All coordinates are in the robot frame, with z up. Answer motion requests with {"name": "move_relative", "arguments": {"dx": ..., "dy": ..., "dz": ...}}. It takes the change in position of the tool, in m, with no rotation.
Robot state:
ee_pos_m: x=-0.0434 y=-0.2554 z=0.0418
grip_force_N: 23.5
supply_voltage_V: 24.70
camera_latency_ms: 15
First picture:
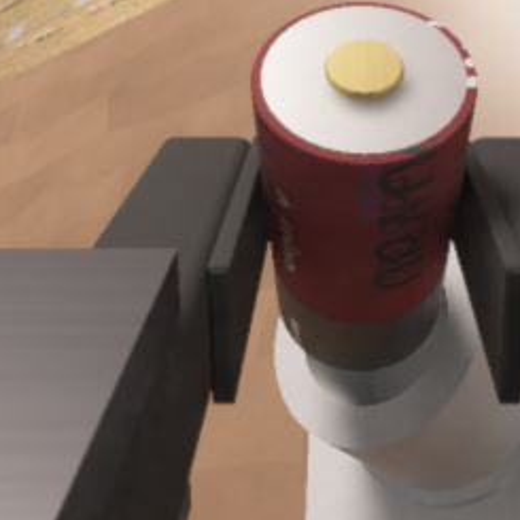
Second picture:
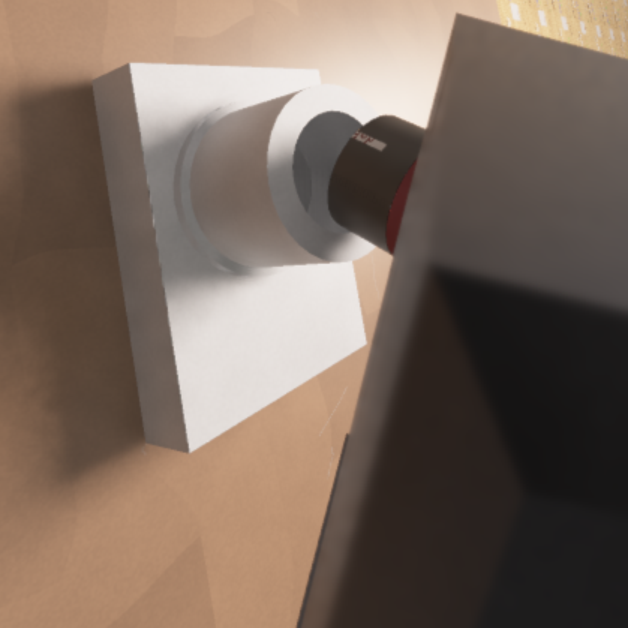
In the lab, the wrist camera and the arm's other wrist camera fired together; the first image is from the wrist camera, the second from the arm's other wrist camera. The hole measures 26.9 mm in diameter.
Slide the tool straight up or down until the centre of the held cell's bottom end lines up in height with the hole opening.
{"name": "move_relative", "arguments": {"dx": 0.0000, "dy": 0.0000, "dz": -0.0065}}
